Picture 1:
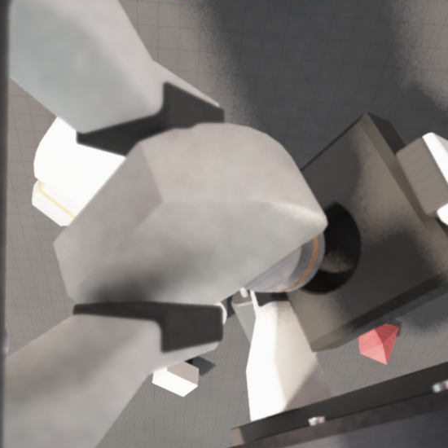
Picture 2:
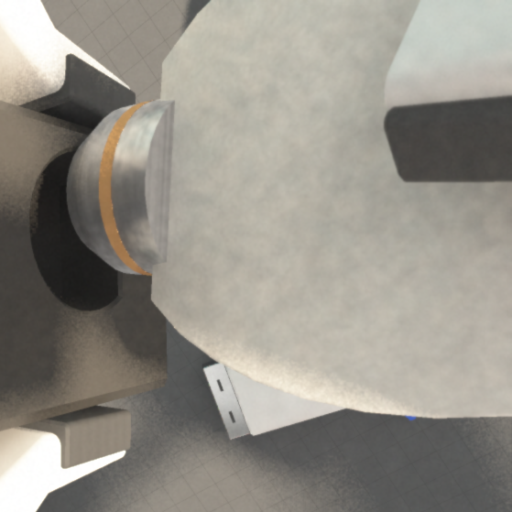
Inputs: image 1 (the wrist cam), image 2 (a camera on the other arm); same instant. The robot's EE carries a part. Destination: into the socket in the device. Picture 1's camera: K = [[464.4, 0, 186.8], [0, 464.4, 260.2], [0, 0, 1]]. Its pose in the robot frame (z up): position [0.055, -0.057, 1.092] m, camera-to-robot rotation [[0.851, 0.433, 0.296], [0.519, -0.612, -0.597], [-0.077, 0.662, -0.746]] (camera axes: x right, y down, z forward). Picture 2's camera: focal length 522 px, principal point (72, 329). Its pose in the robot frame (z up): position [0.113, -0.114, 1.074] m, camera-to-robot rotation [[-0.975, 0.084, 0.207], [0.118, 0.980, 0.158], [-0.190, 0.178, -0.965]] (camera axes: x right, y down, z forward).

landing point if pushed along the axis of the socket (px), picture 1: (295, 247)
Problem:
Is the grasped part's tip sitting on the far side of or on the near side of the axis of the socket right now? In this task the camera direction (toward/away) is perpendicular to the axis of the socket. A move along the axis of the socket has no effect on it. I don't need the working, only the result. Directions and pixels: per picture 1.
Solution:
far side
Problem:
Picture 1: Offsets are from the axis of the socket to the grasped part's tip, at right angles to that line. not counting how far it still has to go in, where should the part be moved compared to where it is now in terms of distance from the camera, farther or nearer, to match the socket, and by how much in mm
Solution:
nearer, 7.5 mm
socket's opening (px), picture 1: (316, 246)
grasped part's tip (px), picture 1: (293, 247)
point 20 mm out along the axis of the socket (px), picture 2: (193, 217)
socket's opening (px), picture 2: (90, 232)
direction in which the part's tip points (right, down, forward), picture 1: [0.69, 0.04, 0.72]
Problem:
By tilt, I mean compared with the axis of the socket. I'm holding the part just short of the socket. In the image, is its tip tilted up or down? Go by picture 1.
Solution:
Down
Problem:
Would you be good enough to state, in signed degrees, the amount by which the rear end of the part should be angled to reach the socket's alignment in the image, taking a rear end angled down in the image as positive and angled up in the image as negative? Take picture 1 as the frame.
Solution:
+2°
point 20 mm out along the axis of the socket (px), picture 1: (273, 244)
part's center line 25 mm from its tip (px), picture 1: (243, 241)
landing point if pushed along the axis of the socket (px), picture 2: (103, 196)
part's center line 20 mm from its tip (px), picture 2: (210, 187)
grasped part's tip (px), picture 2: (109, 195)
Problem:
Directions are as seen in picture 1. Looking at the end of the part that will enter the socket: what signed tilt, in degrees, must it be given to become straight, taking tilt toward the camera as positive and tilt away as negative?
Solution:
6°
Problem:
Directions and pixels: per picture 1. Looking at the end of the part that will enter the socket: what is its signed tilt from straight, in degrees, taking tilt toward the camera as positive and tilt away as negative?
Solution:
-6°
